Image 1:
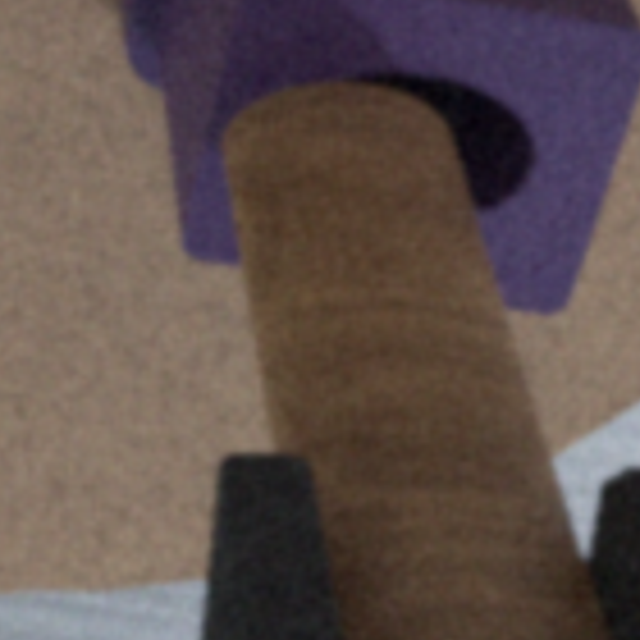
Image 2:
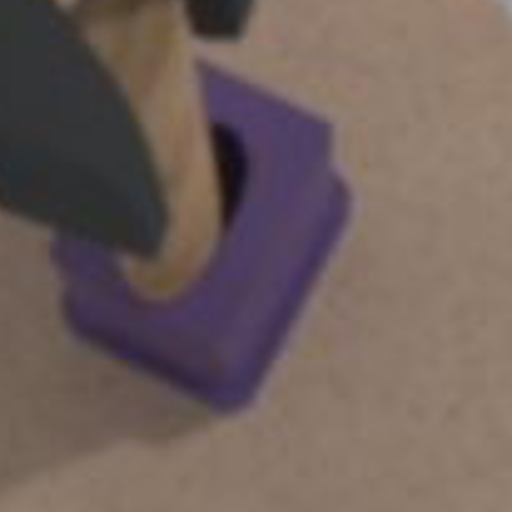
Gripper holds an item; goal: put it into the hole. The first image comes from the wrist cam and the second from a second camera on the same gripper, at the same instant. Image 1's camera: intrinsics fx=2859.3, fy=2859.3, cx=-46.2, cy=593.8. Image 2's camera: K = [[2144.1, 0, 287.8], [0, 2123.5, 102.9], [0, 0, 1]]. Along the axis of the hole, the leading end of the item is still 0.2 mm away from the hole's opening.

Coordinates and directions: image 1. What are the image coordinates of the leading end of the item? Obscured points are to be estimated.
(336, 142)
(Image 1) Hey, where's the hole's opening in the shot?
(412, 148)
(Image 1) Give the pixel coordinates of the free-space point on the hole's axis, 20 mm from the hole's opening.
(463, 325)
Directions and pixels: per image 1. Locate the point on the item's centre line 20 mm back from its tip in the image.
(378, 320)
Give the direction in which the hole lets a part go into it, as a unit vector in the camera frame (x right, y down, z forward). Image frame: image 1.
[0.01, -0.57, 0.82]
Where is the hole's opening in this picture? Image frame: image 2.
(191, 191)
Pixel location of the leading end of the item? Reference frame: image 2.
(172, 233)
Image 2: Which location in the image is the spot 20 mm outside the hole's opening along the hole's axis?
(178, 134)
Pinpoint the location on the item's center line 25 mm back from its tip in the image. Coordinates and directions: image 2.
(152, 166)
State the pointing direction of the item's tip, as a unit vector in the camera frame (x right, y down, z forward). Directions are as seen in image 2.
[0.01, 0.27, 0.96]
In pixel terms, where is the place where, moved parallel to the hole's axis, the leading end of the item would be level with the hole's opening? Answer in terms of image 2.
(172, 234)
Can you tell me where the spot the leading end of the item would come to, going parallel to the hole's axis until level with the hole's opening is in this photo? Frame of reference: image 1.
(336, 141)
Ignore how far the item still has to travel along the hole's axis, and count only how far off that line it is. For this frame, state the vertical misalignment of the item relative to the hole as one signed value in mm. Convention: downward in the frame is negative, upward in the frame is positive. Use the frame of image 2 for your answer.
-3.9 mm
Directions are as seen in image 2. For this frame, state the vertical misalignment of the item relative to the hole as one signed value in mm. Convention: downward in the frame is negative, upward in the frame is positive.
-3.9 mm
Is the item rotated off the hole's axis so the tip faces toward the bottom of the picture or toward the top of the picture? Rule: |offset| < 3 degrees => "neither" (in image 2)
neither
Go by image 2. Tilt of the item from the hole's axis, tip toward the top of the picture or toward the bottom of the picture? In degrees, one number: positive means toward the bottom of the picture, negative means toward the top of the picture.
0
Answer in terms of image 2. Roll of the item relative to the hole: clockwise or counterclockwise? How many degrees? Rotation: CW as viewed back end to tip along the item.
8 degrees counterclockwise
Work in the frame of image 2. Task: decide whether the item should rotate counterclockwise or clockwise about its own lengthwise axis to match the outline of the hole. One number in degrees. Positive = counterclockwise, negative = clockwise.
-8
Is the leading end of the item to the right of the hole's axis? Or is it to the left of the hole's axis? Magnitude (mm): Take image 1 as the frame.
3.9 mm left
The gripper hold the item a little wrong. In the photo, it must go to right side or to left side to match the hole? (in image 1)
Right side
